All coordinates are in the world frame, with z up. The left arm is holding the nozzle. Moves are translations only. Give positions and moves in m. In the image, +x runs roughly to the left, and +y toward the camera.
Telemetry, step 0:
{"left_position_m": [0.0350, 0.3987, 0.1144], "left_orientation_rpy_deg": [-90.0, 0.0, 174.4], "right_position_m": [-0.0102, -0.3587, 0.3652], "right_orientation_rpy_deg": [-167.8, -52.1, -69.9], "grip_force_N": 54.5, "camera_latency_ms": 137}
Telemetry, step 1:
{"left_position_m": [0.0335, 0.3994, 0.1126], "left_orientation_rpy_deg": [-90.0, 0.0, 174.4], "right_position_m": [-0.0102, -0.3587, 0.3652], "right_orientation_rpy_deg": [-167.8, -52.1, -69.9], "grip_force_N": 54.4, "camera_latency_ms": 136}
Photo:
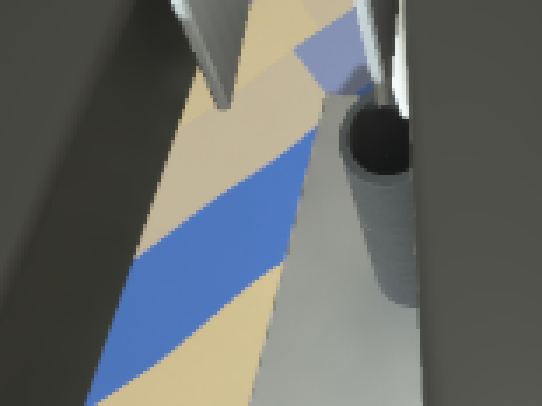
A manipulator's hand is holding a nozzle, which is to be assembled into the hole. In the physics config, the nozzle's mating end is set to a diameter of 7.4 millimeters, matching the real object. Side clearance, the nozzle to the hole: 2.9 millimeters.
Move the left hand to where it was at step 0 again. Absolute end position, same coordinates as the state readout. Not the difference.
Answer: [0.0350, 0.3987, 0.1144]
